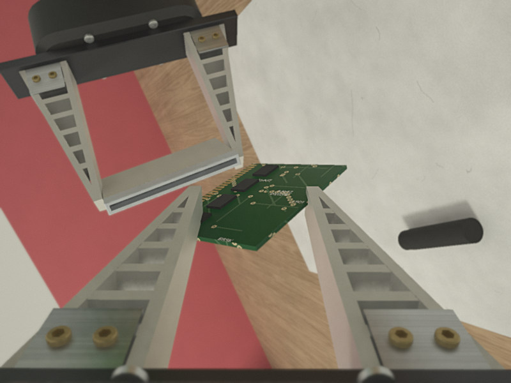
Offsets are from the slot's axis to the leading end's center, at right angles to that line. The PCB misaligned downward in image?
No
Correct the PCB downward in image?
Yes
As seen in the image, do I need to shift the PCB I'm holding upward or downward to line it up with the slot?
downward
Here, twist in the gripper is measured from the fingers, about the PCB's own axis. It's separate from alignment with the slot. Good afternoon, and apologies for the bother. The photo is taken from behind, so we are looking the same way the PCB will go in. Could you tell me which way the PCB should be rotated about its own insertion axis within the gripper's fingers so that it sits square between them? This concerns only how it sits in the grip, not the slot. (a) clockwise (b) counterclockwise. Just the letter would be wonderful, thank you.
a
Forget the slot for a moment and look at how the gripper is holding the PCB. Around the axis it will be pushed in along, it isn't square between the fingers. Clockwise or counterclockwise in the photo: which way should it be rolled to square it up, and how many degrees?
clockwise, 22.1 degrees
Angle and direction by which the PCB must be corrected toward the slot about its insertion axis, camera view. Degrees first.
2.1° counterclockwise
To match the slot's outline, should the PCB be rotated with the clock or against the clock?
against
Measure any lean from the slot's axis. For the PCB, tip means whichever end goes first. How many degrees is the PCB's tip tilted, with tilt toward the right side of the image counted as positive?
-30.9°
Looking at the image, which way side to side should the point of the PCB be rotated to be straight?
Right
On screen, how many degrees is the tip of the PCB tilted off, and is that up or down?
8.2°, down
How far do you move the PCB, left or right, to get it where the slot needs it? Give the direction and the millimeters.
8 mm left
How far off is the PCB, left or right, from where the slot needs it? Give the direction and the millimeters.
8 mm right
